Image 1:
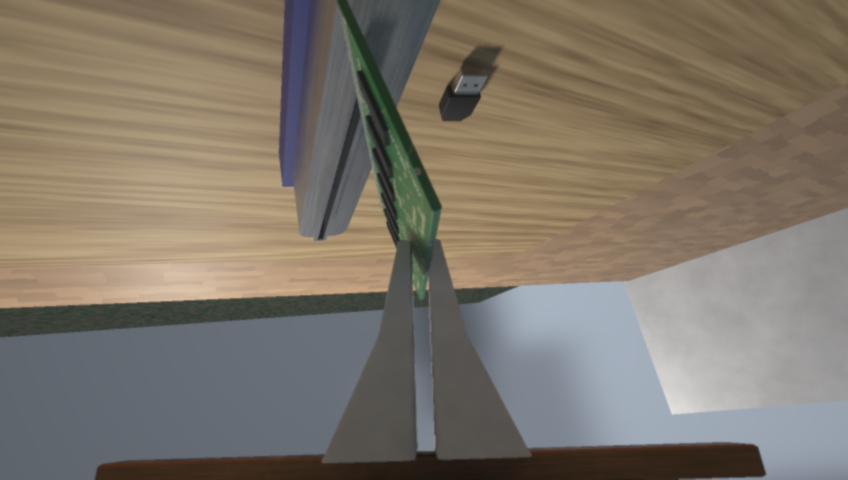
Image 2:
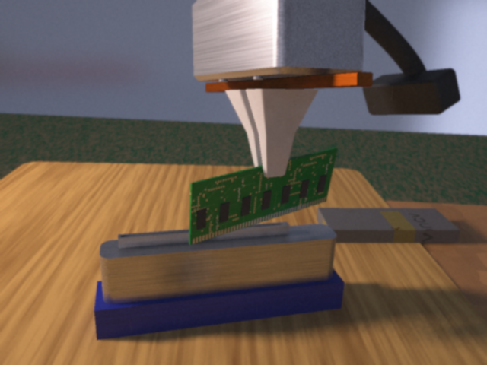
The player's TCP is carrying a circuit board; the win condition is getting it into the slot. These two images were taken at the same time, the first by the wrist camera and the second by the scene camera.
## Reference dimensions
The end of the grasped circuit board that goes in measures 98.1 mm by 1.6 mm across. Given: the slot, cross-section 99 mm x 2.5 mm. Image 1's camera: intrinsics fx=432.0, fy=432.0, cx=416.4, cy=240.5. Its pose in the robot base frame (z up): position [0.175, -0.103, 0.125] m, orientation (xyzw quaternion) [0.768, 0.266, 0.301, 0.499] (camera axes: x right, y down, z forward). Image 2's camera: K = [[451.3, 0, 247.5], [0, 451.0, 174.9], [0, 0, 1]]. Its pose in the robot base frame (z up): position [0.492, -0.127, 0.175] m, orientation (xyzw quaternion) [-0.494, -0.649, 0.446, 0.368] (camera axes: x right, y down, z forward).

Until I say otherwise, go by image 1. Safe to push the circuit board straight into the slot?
No. Tilt the circuit board's tail end 12° left and 3° closer to the camera, pivoting on its leading end. Turn it 19° clockwise, as seen from its tail end. Move the circuit board 0.012 m left and 0.031 m farther from the camera. Then guide it straight in.
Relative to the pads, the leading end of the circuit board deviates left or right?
left
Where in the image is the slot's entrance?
(335, 185)
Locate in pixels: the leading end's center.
(369, 142)
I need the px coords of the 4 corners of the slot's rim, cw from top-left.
(357, 91), (367, 92), (323, 238), (317, 238)
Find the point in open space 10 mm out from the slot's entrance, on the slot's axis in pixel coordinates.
(339, 212)
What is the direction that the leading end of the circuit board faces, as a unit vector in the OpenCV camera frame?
[-0.39, -0.89, 0.24]
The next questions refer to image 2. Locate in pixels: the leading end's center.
(263, 220)
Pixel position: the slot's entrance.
(207, 229)
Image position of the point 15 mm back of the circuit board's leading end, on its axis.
(266, 200)
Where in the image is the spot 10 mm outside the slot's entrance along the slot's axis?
(207, 214)
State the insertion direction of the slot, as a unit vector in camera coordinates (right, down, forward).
[-0.04, 0.94, 0.33]
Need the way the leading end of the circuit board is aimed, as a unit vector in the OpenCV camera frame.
[-0.09, 0.85, 0.52]
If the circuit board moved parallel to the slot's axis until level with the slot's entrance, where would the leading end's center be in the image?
(263, 228)
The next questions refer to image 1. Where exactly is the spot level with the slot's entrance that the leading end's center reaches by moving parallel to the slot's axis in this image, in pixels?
(366, 127)
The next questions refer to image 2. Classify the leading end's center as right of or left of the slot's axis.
right
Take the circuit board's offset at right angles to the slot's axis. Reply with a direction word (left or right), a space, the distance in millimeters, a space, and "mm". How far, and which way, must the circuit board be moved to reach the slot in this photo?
left 34 mm
